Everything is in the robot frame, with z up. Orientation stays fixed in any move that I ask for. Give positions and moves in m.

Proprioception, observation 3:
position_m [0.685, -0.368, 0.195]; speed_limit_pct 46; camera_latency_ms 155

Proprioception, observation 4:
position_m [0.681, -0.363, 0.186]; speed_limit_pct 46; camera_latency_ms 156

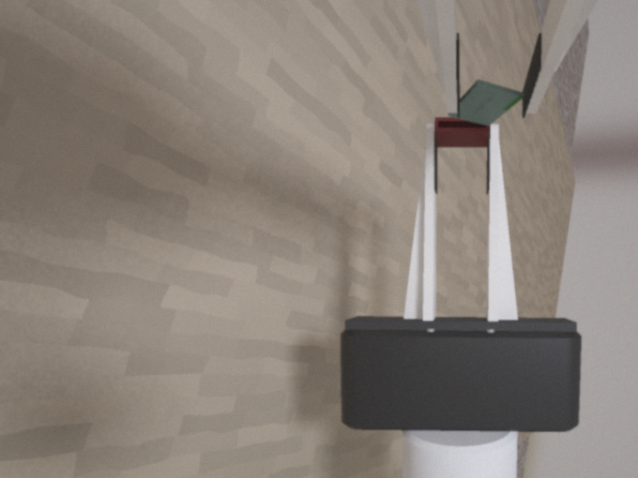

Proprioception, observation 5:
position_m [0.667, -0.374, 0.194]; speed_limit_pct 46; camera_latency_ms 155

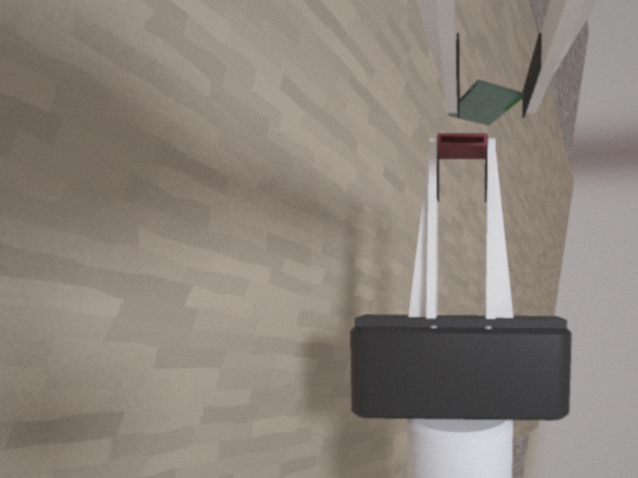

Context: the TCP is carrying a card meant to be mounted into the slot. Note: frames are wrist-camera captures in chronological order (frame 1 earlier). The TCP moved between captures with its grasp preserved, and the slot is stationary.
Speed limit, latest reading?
46%
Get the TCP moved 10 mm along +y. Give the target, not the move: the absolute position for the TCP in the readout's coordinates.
[0.667, -0.364, 0.194]
